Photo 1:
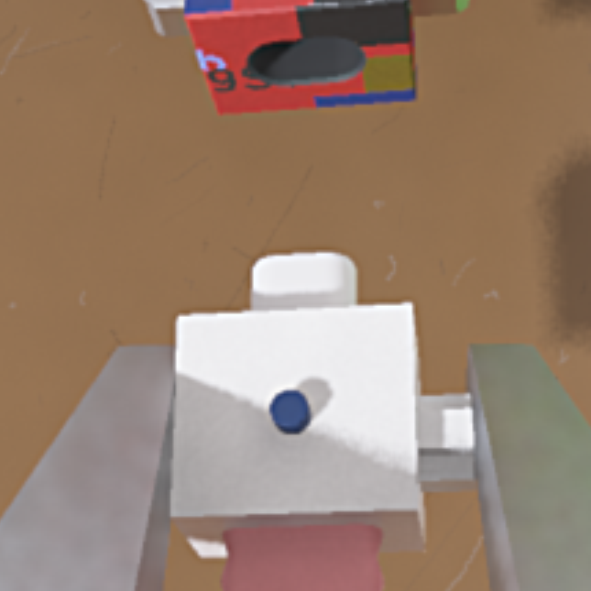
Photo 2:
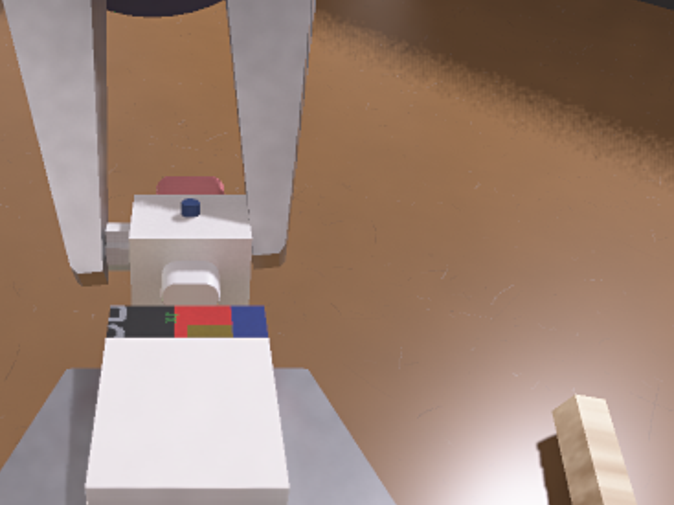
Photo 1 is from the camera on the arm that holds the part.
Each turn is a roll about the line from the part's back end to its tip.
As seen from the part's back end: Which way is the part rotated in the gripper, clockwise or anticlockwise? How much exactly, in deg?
6.6 deg anticlockwise
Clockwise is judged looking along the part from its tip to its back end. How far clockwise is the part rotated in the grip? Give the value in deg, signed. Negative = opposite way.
+6.6
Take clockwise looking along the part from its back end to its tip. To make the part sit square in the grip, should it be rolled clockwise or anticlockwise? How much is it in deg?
6.6 deg clockwise
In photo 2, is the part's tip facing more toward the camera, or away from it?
toward
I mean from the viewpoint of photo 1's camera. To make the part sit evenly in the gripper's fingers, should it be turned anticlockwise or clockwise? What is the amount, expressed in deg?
6.6 deg clockwise
